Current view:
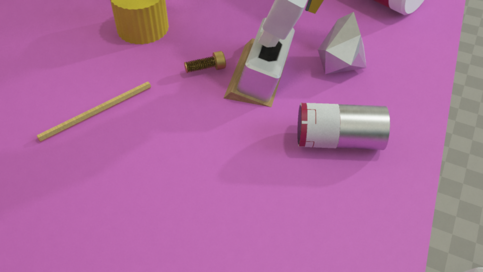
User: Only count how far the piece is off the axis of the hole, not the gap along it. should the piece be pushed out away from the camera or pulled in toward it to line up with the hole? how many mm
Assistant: pulled in toward the camera, 9.0 mm
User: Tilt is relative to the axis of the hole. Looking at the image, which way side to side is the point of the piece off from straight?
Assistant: Left
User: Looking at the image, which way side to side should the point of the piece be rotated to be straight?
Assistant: Right
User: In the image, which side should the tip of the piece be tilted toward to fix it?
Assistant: Right
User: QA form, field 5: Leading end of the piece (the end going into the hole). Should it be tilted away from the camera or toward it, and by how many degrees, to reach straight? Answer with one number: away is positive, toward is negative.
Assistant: -12.9°
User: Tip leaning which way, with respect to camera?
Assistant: Away from the camera.
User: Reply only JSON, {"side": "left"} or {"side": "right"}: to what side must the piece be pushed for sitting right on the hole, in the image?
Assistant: {"side": "right"}
